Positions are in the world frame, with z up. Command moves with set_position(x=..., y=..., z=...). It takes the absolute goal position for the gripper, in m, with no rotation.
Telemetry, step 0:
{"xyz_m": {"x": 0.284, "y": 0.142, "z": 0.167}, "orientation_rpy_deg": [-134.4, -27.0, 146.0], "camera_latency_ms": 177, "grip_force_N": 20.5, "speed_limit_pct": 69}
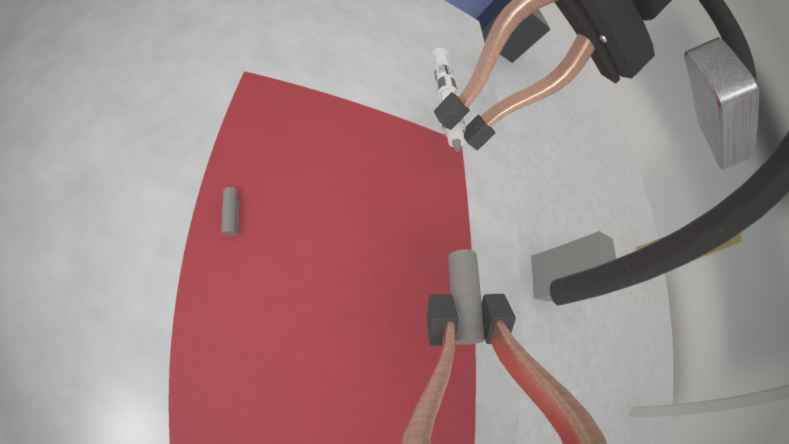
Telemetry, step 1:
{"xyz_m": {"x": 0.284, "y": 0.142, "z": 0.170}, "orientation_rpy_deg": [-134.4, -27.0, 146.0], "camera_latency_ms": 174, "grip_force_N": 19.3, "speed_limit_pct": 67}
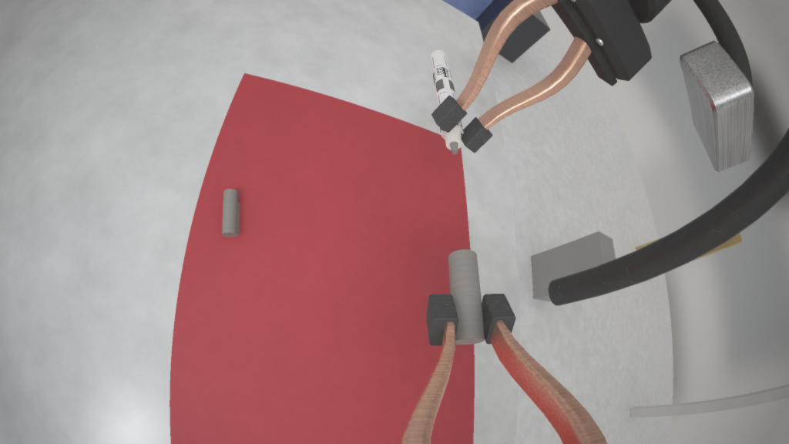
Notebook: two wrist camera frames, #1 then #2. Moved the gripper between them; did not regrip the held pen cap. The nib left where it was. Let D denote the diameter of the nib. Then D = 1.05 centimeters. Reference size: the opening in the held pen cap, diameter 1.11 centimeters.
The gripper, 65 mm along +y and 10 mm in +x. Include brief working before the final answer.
Now at {"x": 0.284, "y": 0.142, "z": 0.170}
Move by {"x": 0.010, "y": 0.065, "z": 0.000}
x: 0.284 + 0.010 = 0.294
y: 0.142 + 0.065 = 0.207
z: 0.170 + 0.000 = 0.170
Answer: set_position(x=0.294, y=0.207, z=0.170)
